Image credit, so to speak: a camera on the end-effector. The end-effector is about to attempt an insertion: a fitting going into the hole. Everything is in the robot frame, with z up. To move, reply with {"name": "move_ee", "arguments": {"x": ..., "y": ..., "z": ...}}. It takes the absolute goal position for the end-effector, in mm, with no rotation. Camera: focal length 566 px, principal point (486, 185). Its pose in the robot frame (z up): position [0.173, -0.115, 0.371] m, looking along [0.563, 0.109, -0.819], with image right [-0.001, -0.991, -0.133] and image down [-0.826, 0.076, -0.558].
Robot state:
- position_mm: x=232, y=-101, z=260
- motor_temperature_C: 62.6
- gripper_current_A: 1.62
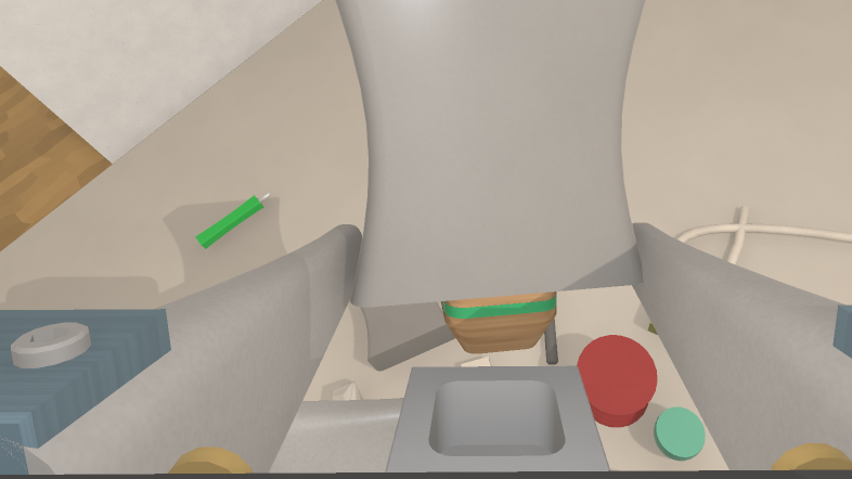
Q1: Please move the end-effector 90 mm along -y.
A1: {"name": "move_ee", "arguments": {"x": 232, "y": -191, "z": 260}}

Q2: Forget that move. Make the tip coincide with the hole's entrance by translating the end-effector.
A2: {"name": "move_ee", "arguments": {"x": 214, "y": -102, "z": 270}}
